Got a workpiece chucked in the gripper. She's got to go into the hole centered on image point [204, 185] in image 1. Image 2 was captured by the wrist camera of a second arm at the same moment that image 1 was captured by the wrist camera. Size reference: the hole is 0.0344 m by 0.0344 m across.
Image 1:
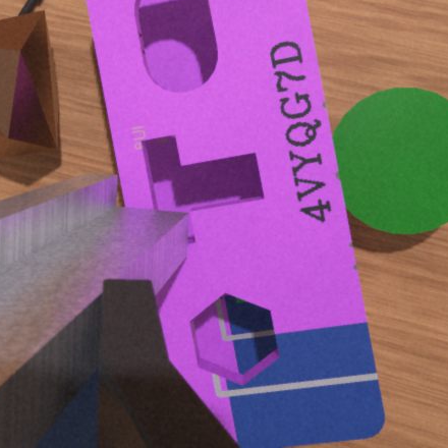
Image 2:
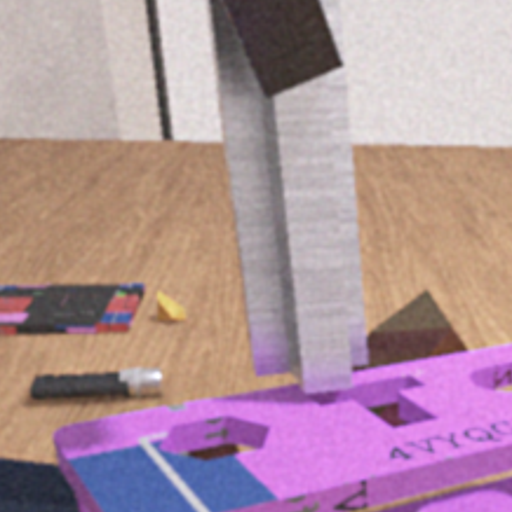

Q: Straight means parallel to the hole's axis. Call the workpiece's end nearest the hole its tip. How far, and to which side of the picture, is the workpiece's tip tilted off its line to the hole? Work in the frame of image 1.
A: 5° to the right
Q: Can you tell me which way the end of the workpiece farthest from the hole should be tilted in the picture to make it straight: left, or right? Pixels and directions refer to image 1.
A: Right
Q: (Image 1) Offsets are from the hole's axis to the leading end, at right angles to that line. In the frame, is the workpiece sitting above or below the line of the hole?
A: Below
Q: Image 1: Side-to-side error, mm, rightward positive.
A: -21.3 mm
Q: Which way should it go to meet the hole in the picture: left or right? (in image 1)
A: Right
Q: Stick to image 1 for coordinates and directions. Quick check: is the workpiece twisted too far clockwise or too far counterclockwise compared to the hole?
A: clockwise
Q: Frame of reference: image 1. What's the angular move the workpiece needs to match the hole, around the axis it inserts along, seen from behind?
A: 14 degrees counterclockwise
